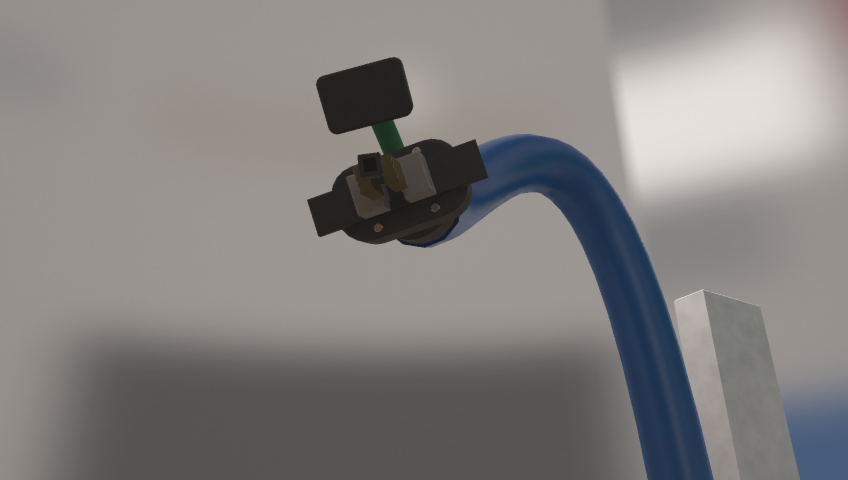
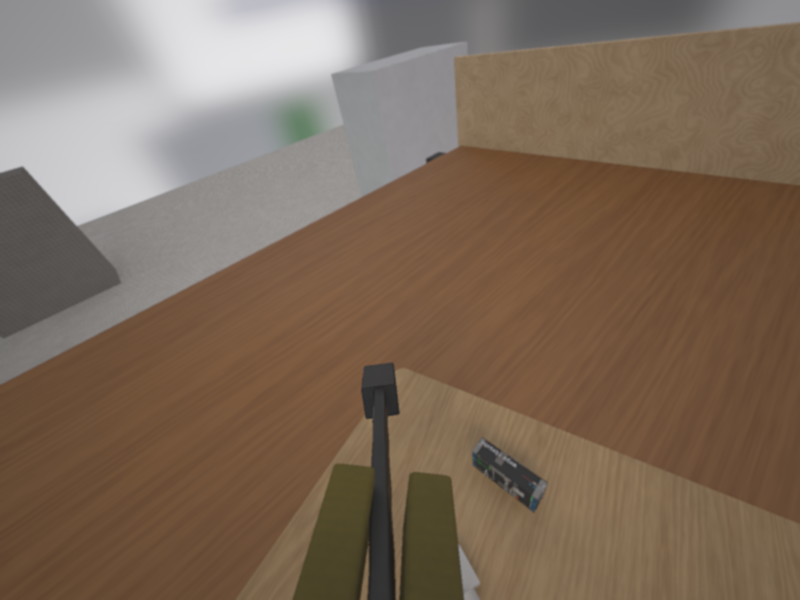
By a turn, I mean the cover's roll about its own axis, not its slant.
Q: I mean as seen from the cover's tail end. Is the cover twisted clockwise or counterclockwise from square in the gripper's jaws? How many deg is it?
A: 12 degrees counterclockwise
